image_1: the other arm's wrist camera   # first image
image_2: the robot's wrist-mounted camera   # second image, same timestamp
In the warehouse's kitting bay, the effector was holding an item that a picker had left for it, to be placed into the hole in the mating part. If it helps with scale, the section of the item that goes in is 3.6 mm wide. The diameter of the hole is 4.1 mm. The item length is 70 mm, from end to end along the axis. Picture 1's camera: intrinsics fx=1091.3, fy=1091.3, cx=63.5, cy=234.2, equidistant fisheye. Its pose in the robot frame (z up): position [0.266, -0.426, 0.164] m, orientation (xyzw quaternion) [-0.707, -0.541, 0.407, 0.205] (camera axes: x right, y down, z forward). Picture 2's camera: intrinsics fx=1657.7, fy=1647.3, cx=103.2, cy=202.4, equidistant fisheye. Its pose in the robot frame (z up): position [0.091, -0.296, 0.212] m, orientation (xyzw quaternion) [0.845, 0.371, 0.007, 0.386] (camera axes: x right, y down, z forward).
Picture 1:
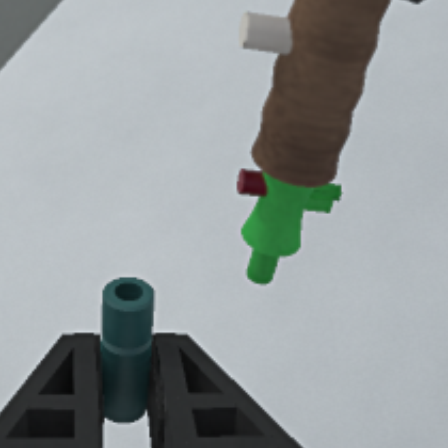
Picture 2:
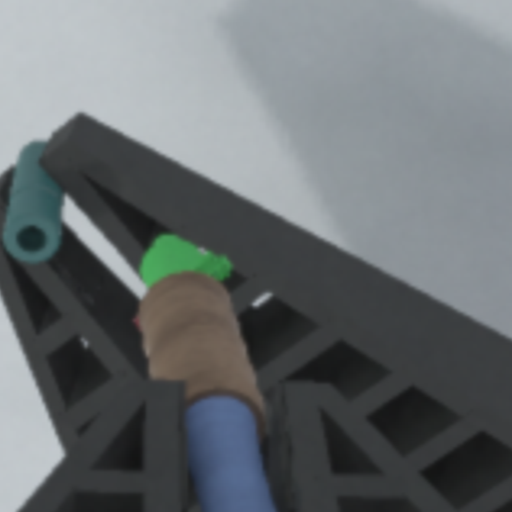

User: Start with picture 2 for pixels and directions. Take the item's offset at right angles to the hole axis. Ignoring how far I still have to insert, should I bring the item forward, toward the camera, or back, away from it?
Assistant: I should bring it back.
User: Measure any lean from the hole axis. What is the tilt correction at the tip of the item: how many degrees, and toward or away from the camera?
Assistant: 4.6° toward the camera
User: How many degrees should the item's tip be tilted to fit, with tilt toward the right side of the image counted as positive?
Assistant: 6.0°
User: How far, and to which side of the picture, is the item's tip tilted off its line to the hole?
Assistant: 6.0° to the left
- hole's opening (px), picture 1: [128, 291]
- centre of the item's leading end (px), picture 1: [259, 276]
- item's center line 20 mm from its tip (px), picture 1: [298, 146]
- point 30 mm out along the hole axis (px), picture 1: [137, 102]
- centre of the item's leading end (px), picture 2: [167, 246]
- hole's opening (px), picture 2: [31, 239]
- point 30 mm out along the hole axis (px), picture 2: [13, 365]
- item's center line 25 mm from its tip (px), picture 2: [192, 341]
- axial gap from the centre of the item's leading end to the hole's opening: 9.5 mm
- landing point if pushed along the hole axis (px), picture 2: [167, 211]
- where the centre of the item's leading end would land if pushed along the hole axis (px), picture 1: [251, 331]
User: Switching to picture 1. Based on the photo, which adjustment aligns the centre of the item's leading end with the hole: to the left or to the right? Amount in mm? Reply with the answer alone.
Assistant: 17.1 mm left
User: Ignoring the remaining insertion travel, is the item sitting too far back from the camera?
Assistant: No.
